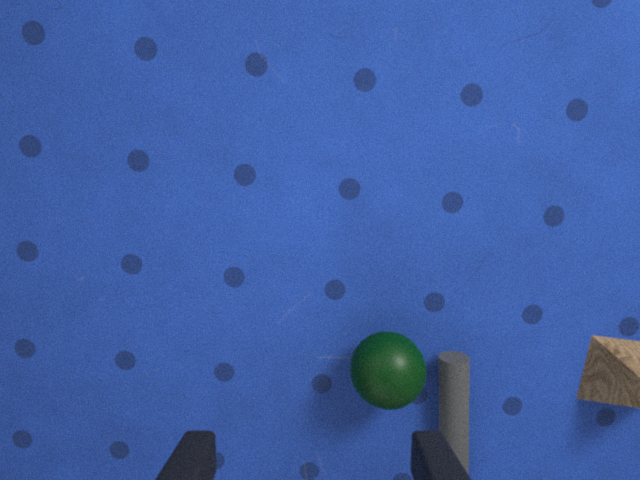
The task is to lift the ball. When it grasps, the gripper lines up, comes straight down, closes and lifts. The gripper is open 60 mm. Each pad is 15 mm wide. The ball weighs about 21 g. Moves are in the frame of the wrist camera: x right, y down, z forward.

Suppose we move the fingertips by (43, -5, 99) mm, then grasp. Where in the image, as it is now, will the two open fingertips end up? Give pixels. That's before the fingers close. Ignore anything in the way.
(340, 351) and (450, 351)

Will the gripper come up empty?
No
